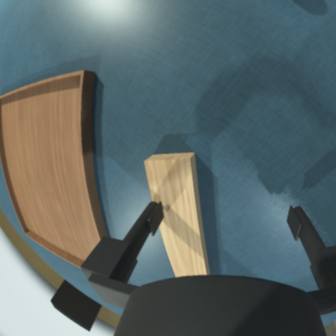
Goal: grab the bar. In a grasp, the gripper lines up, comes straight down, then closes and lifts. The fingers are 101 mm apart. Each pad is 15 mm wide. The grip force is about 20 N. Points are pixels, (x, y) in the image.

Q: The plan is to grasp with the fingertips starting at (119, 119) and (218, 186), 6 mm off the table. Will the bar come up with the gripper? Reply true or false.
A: false
